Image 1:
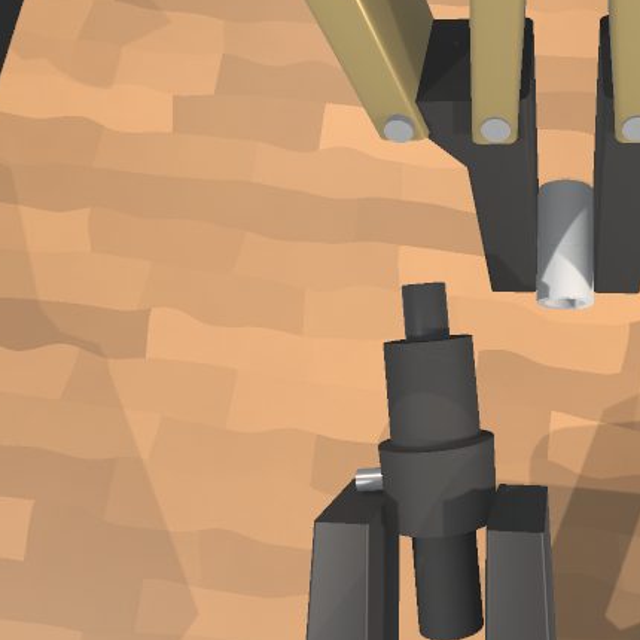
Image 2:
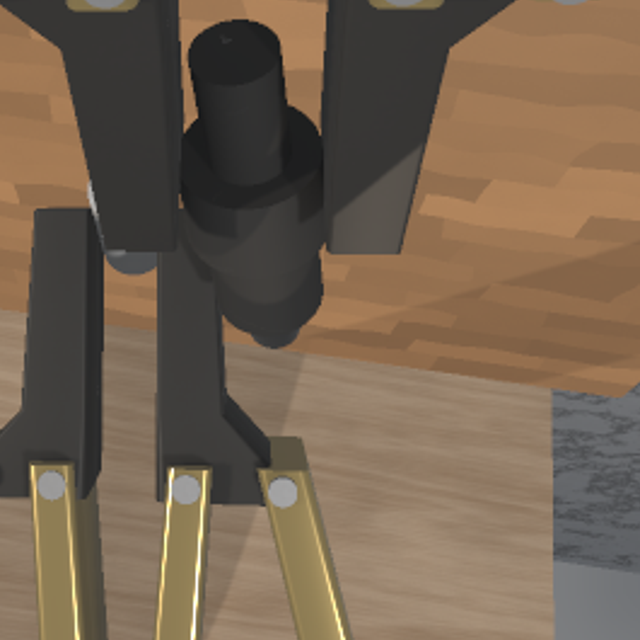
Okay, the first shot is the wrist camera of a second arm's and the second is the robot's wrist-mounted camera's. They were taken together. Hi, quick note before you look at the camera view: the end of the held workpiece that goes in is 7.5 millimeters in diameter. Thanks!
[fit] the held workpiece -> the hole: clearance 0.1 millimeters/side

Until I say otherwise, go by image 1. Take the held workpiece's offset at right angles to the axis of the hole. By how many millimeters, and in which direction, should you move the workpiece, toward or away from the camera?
21.2 mm away from the camera
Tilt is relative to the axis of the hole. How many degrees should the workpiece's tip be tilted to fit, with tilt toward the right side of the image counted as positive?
7°
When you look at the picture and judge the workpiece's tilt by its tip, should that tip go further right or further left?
The tip should go further right.
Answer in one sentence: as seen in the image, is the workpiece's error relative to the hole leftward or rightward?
Its error is leftward.
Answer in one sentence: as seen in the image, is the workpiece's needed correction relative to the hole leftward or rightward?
Its needed correction is rightward.
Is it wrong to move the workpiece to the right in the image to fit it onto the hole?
No
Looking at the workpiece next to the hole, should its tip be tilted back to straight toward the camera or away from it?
Its tip should be tilted back away from the camera.
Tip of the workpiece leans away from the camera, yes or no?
No
